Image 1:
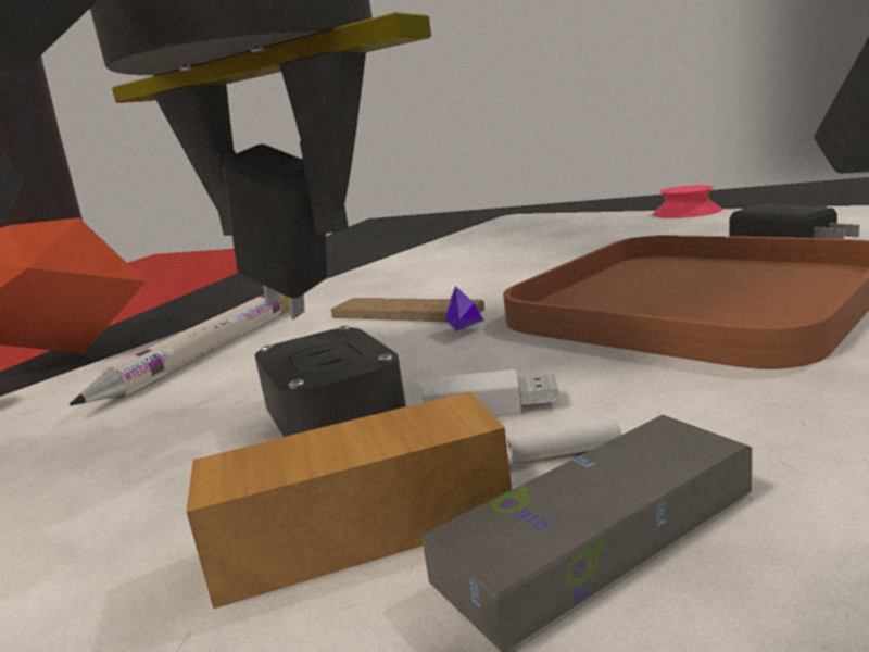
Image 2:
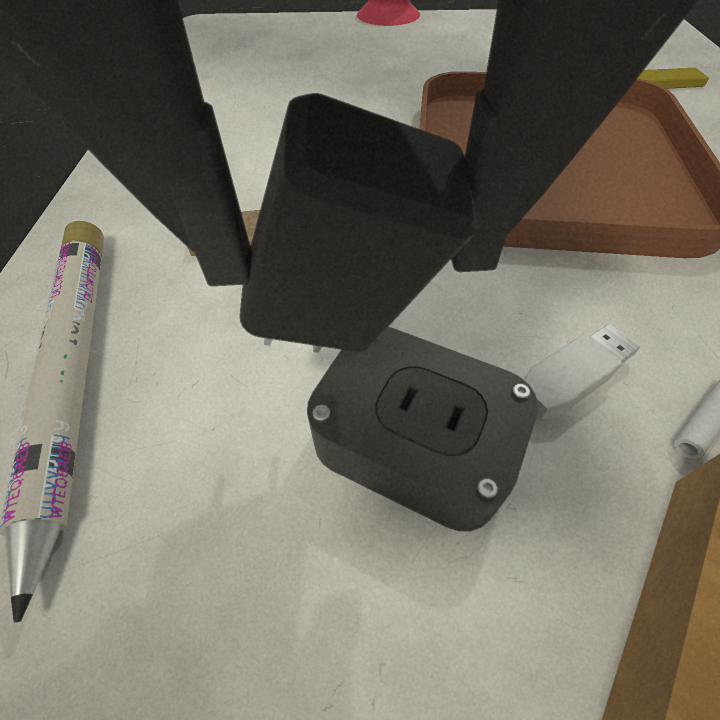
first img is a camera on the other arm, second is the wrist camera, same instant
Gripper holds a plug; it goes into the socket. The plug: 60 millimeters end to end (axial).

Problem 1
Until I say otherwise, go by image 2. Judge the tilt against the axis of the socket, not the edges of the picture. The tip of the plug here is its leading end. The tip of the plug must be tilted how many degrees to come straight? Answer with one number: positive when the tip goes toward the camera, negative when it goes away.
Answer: +11°

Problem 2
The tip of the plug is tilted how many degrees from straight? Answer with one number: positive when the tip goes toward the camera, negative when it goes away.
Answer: -11°

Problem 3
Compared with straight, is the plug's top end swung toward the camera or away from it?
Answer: The top end is swung toward the camera.

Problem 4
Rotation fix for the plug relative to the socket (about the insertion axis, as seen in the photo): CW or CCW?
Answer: CW

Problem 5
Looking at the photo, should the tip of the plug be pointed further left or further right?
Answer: It should be pointed further right.

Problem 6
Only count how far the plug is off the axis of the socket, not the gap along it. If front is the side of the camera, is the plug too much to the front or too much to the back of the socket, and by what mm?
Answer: Too much to the back, 16.1 mm.

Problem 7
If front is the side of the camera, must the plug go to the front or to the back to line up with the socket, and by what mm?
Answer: To the front, 16.1 mm.

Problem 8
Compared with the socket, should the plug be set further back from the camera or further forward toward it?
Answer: Further forward

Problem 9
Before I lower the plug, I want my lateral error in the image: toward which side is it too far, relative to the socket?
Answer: The left.
